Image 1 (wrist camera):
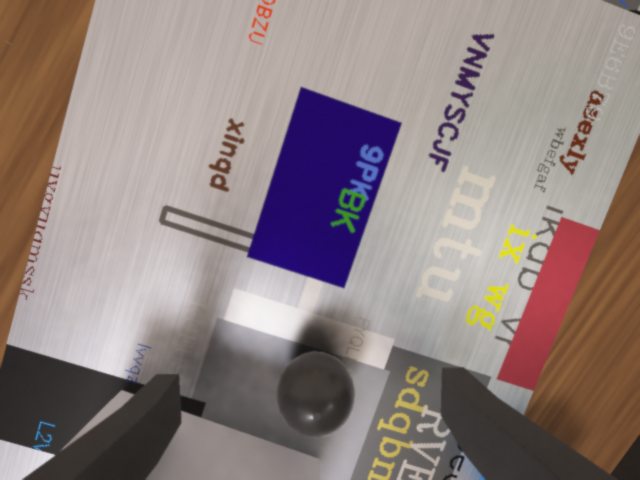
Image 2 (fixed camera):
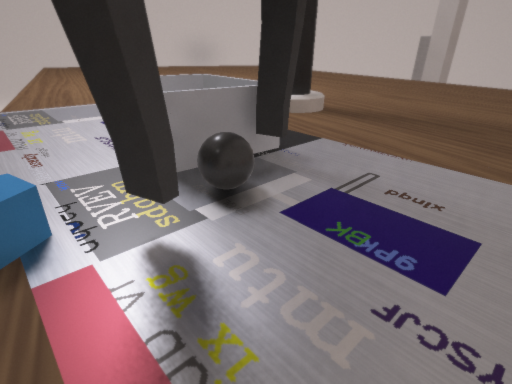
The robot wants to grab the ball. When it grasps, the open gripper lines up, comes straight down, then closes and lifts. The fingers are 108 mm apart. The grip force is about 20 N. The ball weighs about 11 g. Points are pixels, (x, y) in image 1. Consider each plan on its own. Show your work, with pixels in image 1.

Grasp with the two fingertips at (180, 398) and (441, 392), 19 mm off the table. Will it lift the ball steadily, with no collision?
Way in: clear.
The fingers overlap it by 14 mm from their tips.
Width at the pads: 32 mm
Once gripped, the pads press on it about 10° from head-on.
Weight: about 11 g
Center of mass: (315, 392), 1 mm horizontally from the middle of where it's gripped
The pads can hold that.
Answer: Yes.

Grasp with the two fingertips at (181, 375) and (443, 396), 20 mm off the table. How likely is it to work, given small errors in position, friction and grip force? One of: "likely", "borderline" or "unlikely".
Way in: clear.
The fingers overlap it by 13 mm from their tips.
Width at the pads: 31 mm
Once gripped, the pads press on it about 10° from head-on.
Weight: about 11 g
Center of mass: (315, 392), 4 mm horizontally from the middle of where it's gripped
The pads can hold that.
Answer: likely
